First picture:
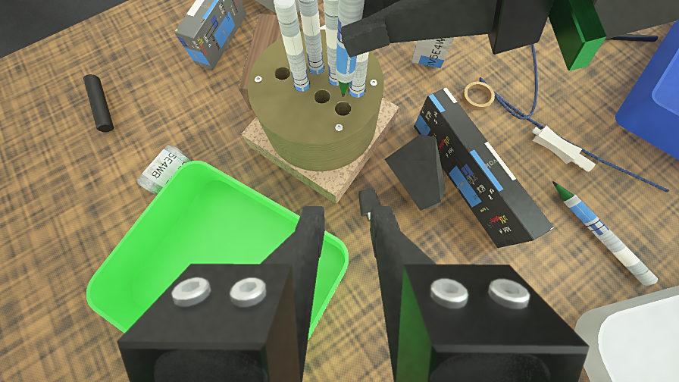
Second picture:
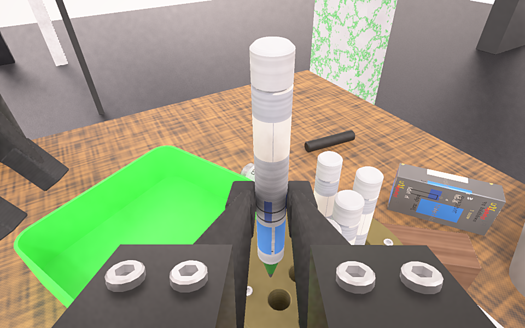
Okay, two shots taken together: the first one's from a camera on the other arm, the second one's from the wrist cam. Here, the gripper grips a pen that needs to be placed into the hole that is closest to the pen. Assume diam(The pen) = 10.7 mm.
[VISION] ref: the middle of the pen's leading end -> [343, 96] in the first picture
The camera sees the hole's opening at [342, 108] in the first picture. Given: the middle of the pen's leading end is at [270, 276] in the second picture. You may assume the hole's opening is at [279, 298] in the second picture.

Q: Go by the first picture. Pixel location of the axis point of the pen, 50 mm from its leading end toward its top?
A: [349, 27]
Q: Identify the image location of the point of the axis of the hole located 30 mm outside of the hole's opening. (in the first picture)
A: [342, 78]
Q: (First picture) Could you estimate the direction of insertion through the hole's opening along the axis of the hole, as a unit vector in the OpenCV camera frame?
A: [0.01, 0.31, 0.95]
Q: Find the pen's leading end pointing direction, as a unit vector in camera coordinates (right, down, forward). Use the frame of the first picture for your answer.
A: [-0.04, 0.32, 0.95]
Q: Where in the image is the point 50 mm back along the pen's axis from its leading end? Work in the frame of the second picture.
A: [271, 201]
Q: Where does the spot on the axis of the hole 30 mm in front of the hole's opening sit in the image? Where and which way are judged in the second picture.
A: [280, 262]
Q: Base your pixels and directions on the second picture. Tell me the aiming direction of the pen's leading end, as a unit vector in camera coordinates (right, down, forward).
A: [0.01, 0.75, 0.66]
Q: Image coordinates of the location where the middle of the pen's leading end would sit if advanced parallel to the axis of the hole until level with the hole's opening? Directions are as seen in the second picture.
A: [270, 298]
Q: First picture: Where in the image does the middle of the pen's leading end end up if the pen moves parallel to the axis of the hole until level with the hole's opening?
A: [343, 113]
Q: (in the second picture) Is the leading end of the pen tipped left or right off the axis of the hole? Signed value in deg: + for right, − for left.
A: -0.5
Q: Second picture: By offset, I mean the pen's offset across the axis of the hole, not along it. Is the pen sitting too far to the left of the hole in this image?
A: Yes
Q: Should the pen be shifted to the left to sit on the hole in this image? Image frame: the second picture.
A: No
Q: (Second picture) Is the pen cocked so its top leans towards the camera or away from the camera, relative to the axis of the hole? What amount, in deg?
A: Towards, 3.4°
